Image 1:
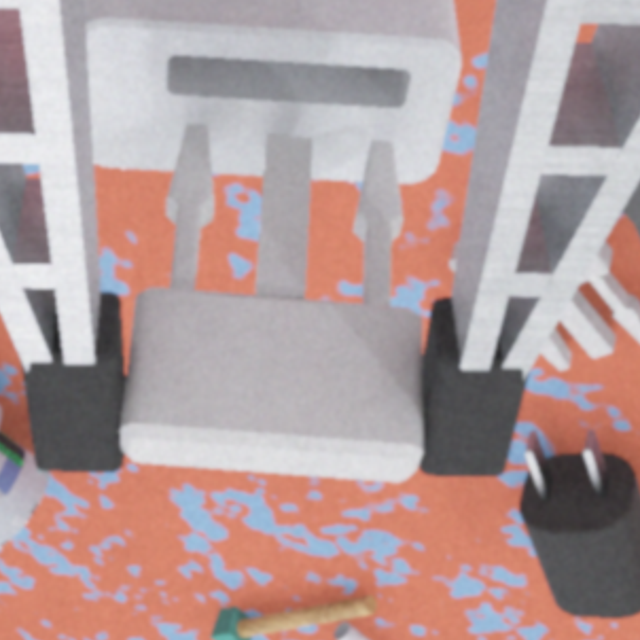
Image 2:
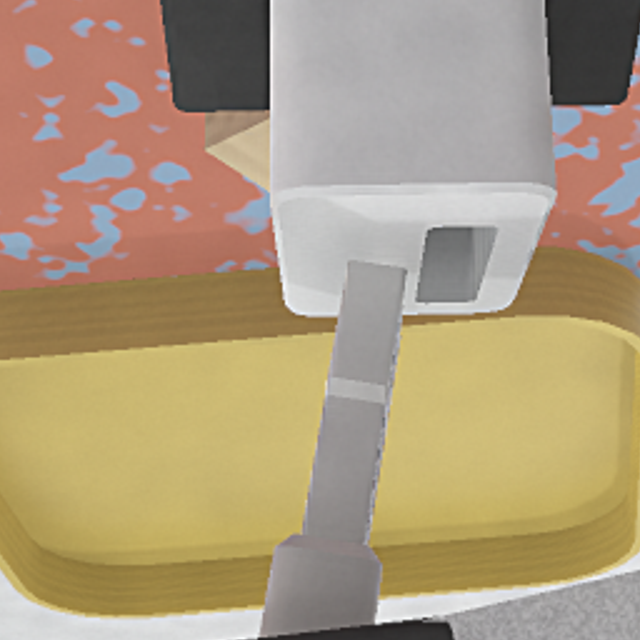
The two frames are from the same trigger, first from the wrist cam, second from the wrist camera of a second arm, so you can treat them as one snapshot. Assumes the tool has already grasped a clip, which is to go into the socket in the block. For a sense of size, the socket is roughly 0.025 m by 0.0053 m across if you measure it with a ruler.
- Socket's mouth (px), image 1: (288, 82)
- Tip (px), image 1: (288, 145)
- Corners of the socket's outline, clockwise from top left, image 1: (167, 54), (412, 69), (404, 109), (165, 94)
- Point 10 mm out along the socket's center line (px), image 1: (289, 149)
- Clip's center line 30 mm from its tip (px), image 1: (273, 399)
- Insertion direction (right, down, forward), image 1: [-0.01, -0.79, 0.61]
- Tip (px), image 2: (376, 303)
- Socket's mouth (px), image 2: (453, 267)
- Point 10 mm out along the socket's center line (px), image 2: (458, 393)
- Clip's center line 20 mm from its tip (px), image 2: (333, 561)
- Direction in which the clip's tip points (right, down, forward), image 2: [0.15, -0.89, 0.42]
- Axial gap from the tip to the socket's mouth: 2.6 mm
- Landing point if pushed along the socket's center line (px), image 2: (375, 271)
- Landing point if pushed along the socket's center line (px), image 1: (288, 128)
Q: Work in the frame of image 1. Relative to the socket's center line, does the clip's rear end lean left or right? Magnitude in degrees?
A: Left, 4 degrees
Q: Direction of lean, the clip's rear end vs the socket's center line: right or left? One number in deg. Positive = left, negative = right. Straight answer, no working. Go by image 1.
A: +4
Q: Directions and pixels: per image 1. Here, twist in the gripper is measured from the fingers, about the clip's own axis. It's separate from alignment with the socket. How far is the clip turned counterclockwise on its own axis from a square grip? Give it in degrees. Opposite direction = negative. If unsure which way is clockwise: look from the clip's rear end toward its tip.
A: -2
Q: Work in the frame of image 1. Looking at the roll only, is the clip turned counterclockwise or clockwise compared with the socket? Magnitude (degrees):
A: Counterclockwise, 1 degree
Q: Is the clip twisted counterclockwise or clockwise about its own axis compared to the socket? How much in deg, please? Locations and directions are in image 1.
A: Counterclockwise, 1 degree
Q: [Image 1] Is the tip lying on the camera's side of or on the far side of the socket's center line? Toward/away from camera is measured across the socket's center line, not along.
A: Far side
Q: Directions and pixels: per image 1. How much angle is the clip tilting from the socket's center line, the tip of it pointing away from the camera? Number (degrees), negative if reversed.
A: -10
